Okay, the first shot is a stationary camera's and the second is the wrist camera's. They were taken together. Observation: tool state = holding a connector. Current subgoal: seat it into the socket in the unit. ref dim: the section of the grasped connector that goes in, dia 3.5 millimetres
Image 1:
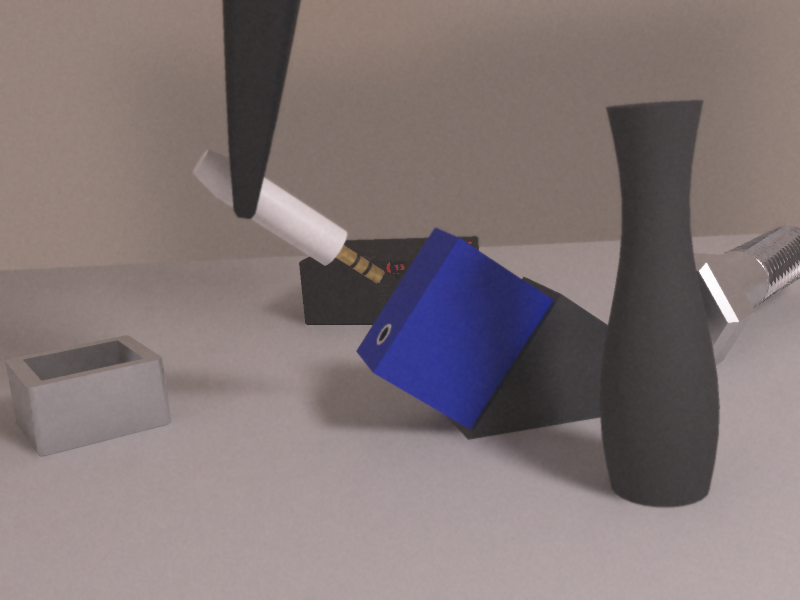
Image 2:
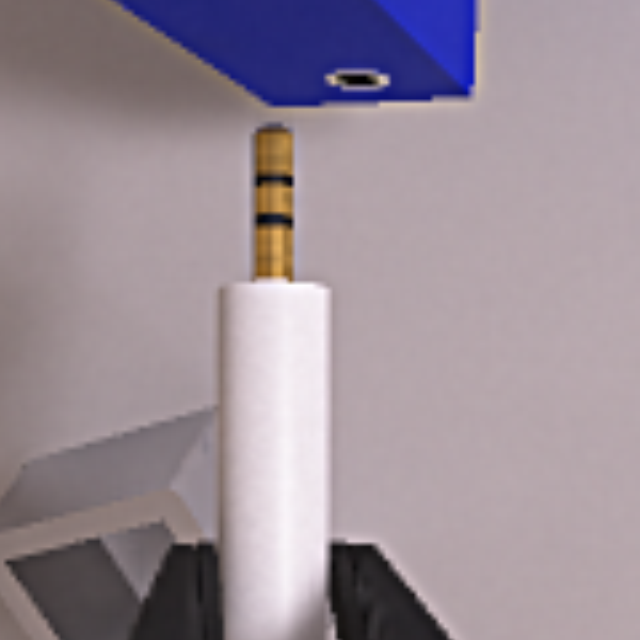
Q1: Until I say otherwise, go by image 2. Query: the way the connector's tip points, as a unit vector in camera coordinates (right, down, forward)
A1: [0.00, -1.00, 0.03]
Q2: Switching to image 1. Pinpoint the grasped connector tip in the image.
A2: (381, 278)
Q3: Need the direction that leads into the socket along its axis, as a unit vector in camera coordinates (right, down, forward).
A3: [0.81, 0.50, 0.31]
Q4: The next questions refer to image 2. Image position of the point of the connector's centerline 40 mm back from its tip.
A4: (272, 593)
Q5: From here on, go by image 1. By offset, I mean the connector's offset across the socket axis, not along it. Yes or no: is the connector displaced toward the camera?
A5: No
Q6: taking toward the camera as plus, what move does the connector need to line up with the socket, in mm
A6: +3.0 mm
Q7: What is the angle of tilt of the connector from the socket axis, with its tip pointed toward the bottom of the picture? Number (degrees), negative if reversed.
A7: 1
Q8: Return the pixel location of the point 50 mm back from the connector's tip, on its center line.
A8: (204, 163)
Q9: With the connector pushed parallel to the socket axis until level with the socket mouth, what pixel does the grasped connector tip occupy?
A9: (404, 292)
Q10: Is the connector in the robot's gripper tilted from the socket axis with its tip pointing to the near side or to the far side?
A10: Far side
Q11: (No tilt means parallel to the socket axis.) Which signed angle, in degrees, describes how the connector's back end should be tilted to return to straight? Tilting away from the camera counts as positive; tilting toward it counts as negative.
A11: +3°
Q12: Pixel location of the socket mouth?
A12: (383, 334)
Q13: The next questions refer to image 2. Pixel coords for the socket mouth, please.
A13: (357, 79)
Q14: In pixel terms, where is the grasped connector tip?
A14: (272, 129)
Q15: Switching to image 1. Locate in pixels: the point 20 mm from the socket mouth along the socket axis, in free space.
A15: (314, 292)
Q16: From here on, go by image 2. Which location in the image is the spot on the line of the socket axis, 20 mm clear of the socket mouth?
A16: (347, 298)
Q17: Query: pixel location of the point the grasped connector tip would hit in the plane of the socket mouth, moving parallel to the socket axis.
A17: (276, 48)
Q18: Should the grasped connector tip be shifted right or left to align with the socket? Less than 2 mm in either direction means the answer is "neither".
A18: Right
